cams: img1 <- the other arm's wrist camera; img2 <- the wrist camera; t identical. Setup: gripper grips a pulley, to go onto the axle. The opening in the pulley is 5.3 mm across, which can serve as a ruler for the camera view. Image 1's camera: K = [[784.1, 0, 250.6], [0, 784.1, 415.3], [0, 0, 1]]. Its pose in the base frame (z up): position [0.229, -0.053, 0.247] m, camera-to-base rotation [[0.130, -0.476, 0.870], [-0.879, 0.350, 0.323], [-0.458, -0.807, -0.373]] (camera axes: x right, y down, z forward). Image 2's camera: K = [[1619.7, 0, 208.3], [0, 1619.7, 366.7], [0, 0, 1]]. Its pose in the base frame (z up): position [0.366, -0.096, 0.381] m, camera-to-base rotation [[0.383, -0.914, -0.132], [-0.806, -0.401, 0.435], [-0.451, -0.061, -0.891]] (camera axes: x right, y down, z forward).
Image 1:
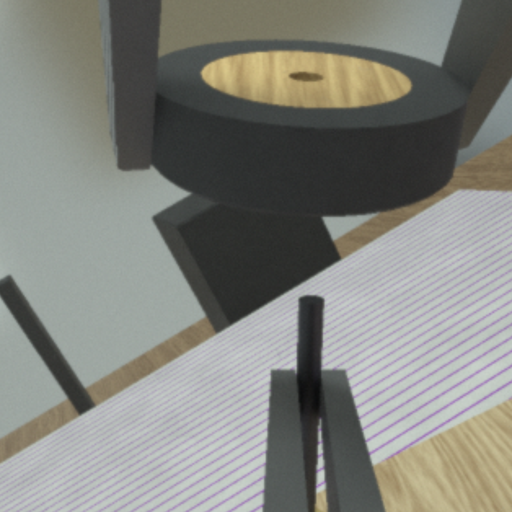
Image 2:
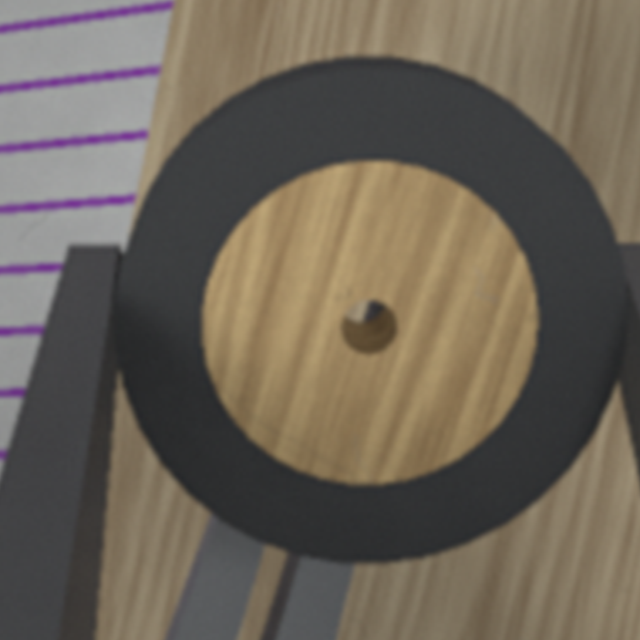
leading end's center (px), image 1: (300, 157)
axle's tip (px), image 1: (311, 299)
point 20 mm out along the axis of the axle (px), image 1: (314, 192)
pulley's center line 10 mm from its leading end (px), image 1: (305, 91)
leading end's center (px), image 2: (361, 295)
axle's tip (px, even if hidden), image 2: (404, 181)
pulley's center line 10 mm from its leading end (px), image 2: (367, 321)
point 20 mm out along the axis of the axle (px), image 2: (421, 184)
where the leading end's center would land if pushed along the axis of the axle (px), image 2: (346, 275)
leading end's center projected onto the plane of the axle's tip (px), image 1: (296, 324)
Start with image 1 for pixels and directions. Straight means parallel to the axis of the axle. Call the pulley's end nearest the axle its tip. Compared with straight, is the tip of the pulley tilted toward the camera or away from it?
The tip is tilted 9° away from the camera.
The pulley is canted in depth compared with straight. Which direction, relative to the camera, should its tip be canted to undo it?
Toward the camera
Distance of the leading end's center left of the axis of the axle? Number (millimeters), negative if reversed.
2.6
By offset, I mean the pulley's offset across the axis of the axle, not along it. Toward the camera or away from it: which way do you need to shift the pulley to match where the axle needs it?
Away
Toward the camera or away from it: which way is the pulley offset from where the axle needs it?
Toward
